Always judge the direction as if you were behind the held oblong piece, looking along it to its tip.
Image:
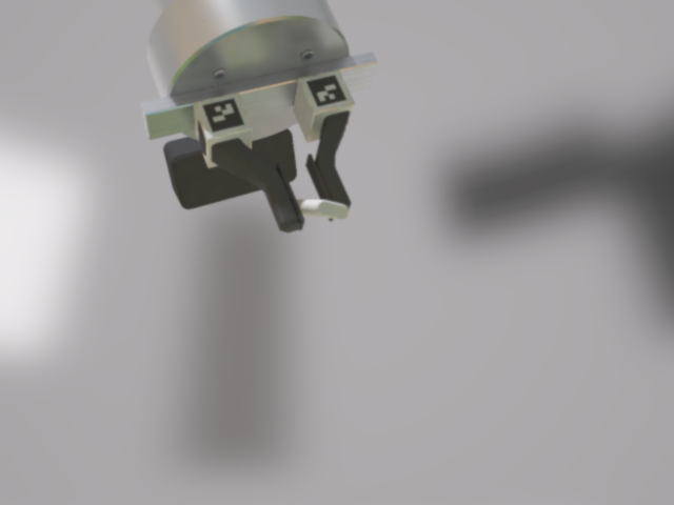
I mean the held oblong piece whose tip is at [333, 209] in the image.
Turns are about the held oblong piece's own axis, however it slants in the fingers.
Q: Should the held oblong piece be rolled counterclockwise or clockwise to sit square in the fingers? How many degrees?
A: clockwise, 29°
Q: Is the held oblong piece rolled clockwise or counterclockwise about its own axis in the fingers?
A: counterclockwise
